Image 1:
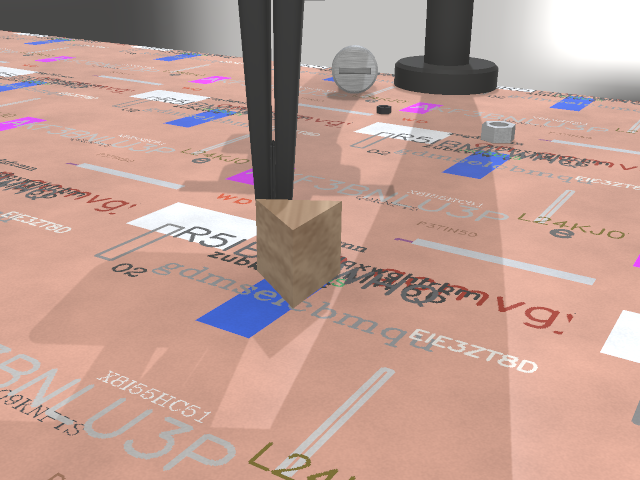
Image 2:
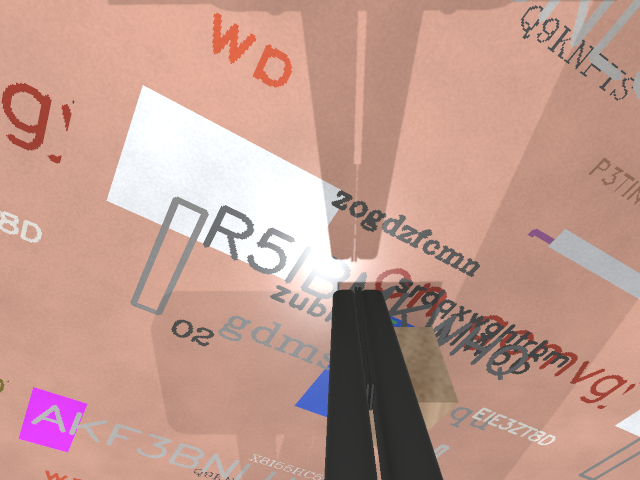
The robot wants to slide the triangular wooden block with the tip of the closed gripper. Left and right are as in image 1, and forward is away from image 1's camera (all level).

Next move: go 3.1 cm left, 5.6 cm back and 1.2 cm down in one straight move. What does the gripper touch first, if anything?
The triangular wooden block
